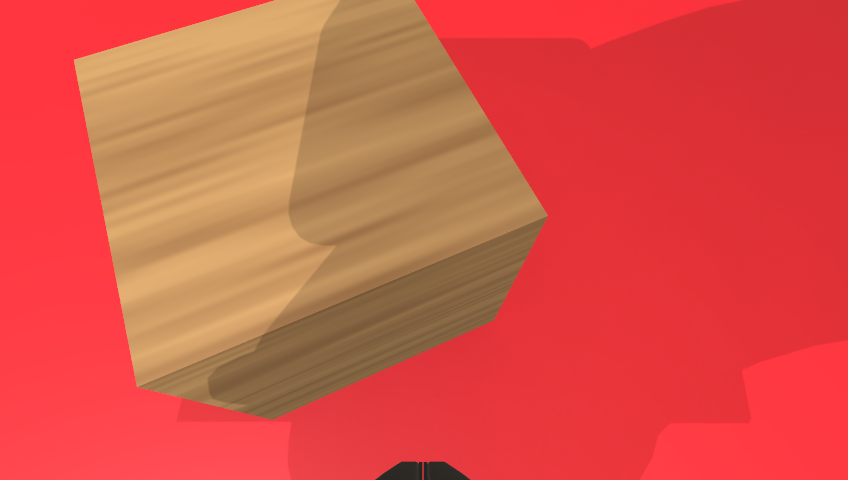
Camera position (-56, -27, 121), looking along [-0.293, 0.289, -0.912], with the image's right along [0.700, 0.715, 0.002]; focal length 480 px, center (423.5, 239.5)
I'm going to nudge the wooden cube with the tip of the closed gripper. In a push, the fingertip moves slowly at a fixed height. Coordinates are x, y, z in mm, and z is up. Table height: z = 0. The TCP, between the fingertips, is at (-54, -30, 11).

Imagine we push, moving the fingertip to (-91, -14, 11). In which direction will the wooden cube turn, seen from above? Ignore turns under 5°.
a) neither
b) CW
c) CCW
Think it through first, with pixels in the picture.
The push goes from (423, 475) to (360, 302).
In the picture, it goes mostly up.
The center of mass is at (326, 216). Projected to the push's height, it's at (340, 250).
The push's line passes through the center of mass.
Pushing up, through the center of mass, slides it with almost no turn.
Answer: a

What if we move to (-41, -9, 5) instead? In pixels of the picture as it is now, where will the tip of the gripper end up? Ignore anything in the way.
(530, 446)

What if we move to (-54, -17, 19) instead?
(468, 427)

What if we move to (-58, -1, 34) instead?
(519, 340)
